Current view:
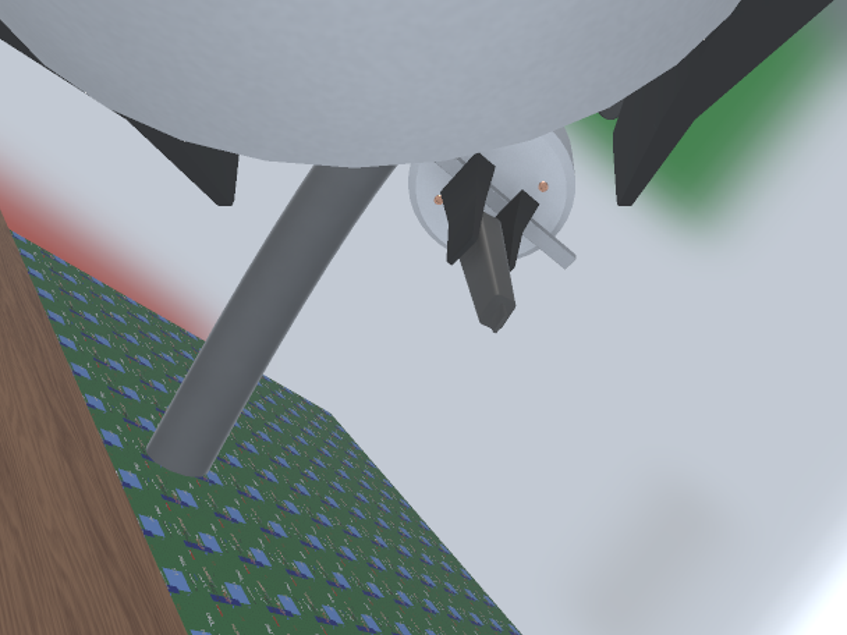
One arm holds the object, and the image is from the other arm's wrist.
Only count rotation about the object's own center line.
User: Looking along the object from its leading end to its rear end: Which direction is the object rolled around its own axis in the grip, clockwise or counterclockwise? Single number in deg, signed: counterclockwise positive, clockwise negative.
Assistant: 10

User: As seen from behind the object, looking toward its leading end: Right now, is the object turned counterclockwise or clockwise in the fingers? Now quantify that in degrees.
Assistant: Clockwise, 10°

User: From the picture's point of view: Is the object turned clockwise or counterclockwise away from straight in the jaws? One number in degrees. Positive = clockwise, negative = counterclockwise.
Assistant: -10
